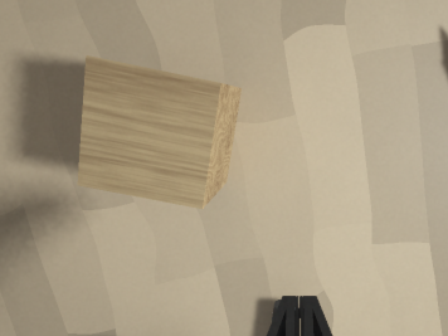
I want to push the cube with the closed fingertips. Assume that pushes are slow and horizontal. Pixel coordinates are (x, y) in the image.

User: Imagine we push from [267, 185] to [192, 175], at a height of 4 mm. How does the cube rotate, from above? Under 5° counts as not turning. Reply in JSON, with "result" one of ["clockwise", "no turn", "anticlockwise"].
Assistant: {"result": "clockwise"}
